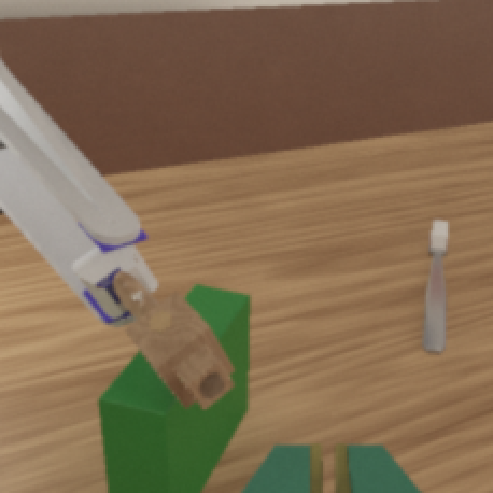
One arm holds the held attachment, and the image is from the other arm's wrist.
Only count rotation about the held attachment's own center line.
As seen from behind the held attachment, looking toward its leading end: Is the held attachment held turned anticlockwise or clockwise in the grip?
clockwise

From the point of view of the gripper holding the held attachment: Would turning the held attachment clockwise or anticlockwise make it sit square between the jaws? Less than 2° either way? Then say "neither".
anticlockwise

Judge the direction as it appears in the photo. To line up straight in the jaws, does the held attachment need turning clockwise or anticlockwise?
clockwise
